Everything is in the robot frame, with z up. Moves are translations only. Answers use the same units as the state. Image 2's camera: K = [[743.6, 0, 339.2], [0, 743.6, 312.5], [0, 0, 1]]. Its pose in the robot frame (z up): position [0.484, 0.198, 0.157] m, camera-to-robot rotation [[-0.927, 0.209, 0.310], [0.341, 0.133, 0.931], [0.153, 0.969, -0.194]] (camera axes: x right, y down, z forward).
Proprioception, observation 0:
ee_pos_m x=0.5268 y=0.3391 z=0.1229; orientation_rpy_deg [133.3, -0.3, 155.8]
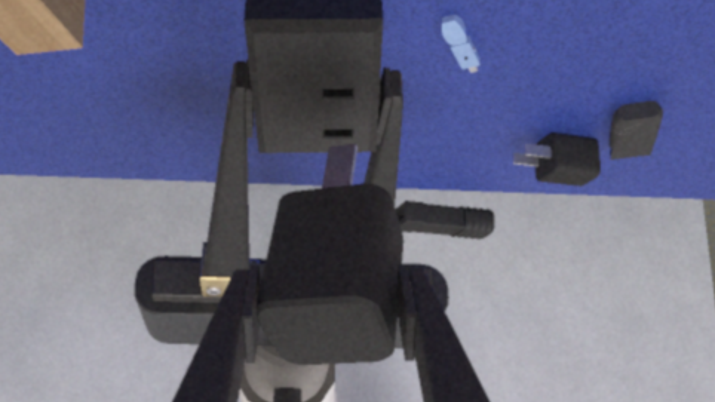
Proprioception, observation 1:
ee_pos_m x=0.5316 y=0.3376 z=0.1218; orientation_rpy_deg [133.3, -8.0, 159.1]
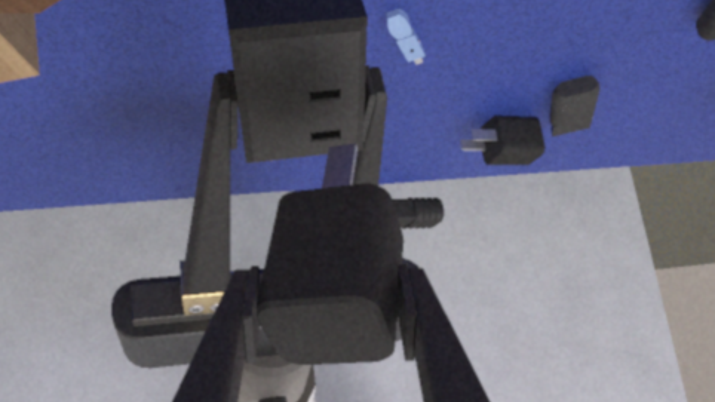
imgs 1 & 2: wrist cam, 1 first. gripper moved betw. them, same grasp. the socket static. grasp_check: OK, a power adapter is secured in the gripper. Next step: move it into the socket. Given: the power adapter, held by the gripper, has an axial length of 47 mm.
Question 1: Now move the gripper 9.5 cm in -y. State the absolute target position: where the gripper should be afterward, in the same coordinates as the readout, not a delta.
x=0.5316 y=0.2426 z=0.1218
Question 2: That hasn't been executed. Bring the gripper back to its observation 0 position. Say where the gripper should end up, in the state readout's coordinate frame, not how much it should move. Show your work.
Now at x=0.5316 y=0.3376 z=0.1218
Move by x=-0.0048 y=0.0015 z=0.0011
x: 0.5316 - 0.0048 = 0.5268
y: 0.3376 + 0.0015 = 0.3391
z: 0.1218 + 0.0011 = 0.1229
=> x=0.5268 y=0.3391 z=0.1229
